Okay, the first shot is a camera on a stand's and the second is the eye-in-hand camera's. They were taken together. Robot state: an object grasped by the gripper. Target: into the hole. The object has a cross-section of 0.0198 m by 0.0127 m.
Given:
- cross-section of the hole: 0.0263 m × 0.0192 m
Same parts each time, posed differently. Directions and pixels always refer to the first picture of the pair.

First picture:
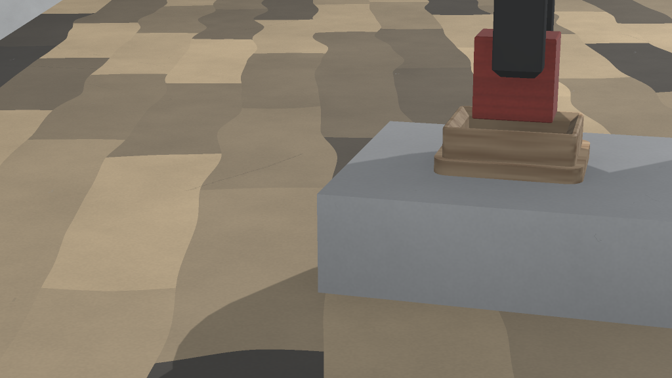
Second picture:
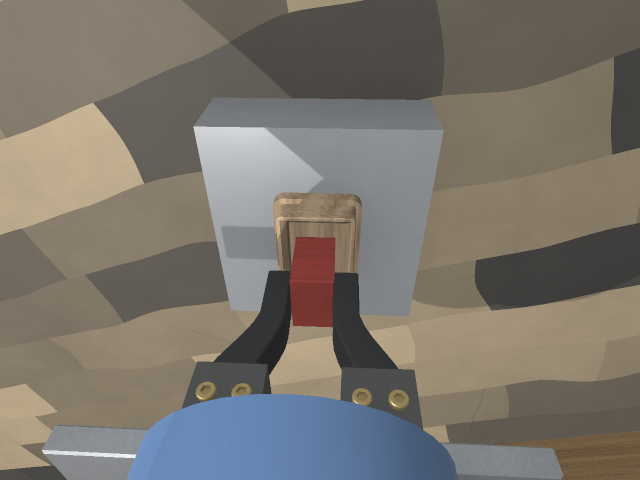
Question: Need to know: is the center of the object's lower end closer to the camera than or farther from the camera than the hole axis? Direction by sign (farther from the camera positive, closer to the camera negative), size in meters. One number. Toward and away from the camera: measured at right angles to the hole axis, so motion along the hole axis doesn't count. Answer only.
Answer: 0.000

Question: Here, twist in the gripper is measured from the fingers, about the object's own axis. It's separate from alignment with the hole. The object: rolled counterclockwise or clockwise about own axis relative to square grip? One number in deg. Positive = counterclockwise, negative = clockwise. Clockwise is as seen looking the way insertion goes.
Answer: 0

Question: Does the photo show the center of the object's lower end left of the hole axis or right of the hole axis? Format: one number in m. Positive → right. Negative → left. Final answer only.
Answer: 0.000

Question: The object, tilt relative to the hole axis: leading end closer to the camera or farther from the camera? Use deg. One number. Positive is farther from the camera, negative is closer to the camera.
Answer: 0

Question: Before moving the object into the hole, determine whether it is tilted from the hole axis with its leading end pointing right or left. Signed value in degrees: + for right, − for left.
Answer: 0

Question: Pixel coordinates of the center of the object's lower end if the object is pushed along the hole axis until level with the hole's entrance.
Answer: (514, 119)

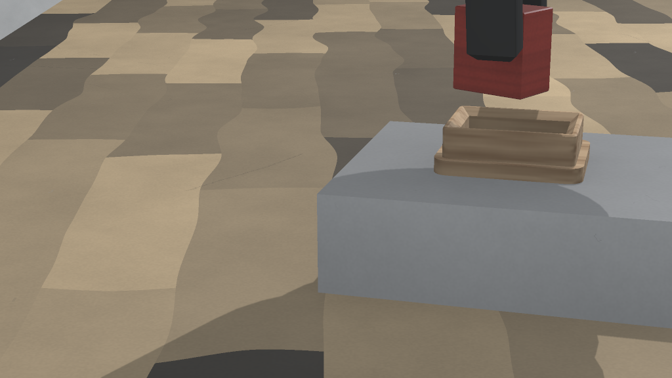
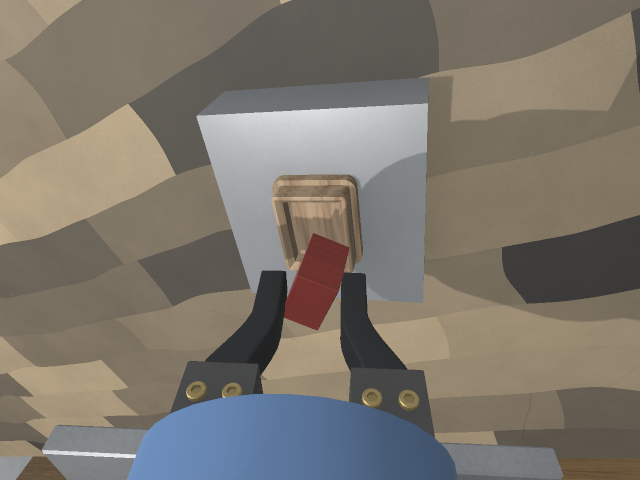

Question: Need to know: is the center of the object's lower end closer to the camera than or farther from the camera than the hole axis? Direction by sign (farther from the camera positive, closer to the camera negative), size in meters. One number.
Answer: -0.004

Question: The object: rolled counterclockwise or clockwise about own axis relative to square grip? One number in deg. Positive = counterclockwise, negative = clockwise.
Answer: -19

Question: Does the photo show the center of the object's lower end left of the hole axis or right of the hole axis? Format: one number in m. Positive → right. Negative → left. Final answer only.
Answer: -0.004

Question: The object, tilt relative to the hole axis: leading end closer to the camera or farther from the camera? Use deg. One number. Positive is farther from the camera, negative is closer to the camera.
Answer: 0

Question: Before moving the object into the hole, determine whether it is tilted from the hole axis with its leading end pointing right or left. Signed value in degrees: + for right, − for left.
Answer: 0

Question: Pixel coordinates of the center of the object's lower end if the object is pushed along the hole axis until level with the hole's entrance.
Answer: (499, 122)

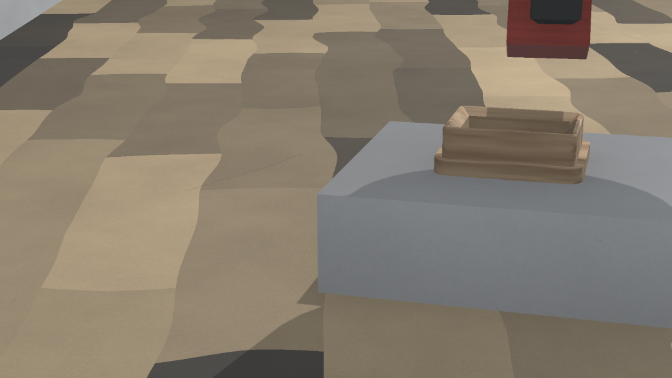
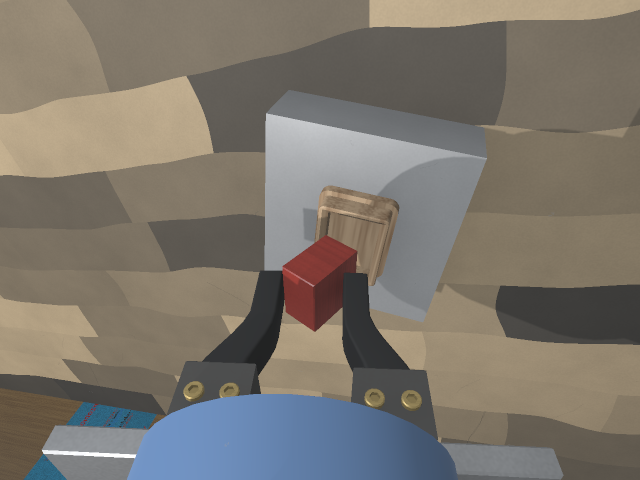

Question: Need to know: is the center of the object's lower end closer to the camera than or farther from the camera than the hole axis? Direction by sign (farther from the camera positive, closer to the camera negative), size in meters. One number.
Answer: -0.001

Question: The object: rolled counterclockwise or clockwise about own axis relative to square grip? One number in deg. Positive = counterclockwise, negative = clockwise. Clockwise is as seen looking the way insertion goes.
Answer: 0

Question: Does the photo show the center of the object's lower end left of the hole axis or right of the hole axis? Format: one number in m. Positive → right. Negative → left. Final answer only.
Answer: 0.007

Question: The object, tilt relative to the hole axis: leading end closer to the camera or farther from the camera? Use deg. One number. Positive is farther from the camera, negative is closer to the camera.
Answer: -25

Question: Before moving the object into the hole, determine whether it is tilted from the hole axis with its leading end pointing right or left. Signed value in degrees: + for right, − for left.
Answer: 0

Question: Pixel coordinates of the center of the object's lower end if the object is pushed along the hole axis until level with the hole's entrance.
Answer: (543, 121)
